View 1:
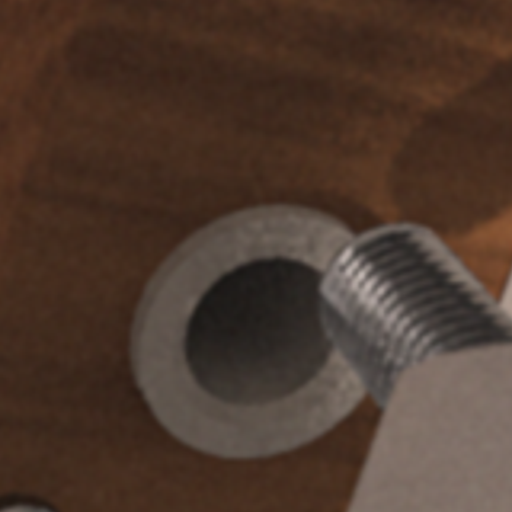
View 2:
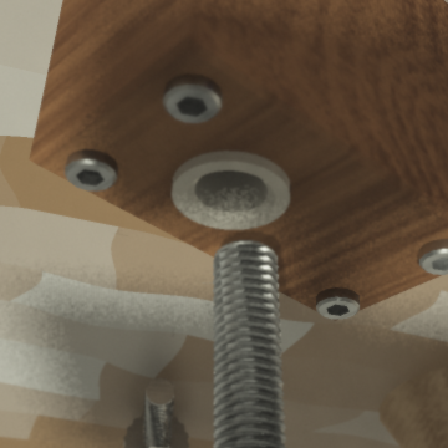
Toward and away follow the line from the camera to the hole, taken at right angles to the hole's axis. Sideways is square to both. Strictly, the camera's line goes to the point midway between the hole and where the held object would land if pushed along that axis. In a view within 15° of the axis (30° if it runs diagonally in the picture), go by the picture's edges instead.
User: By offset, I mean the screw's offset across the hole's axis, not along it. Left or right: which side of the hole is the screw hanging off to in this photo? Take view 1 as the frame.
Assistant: right
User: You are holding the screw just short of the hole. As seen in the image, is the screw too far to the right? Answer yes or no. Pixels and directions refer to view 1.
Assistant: Yes
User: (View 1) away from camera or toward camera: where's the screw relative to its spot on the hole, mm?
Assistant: toward camera, 0.7 mm
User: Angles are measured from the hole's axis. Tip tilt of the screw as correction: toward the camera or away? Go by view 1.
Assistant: As correction, the tip should be tilted 3° toward the camera.
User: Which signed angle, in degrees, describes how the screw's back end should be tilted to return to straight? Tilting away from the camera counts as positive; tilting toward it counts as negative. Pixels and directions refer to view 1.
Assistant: +3°
